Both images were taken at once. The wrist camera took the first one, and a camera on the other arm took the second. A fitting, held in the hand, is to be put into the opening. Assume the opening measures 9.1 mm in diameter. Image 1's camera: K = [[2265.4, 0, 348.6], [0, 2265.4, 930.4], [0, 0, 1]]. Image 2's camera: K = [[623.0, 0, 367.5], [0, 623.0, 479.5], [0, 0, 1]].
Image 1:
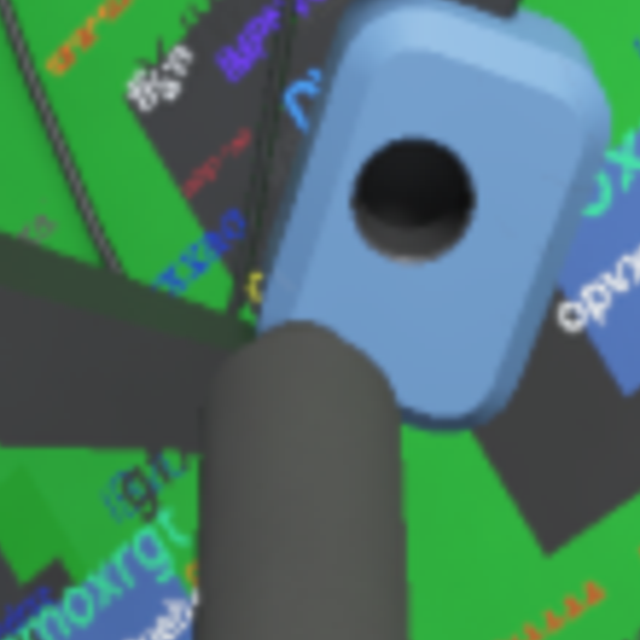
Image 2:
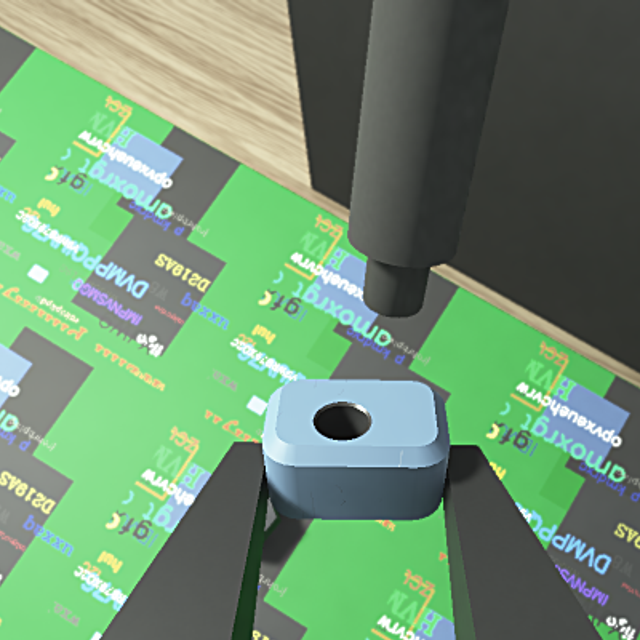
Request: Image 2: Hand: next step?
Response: Tilt the fitting's tail end 6 degrees left, pivoting on its tip. Shift the fitting 7.0 mm left and 7.0 mm to the far side. Then slide it straight in.
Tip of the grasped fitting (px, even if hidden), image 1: (300, 370)
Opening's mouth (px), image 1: (413, 201)
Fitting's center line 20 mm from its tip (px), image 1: (301, 510)
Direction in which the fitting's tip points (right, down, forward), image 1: [-0.02, -0.63, 0.77]
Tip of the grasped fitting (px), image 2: (392, 302)
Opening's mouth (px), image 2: (342, 420)
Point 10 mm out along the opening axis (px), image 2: (342, 372)
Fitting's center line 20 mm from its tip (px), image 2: (419, 136)
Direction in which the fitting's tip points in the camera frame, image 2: [-0.12, 0.71, 0.70]
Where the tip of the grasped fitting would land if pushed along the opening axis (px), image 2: (383, 450)
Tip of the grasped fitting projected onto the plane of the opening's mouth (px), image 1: (300, 255)
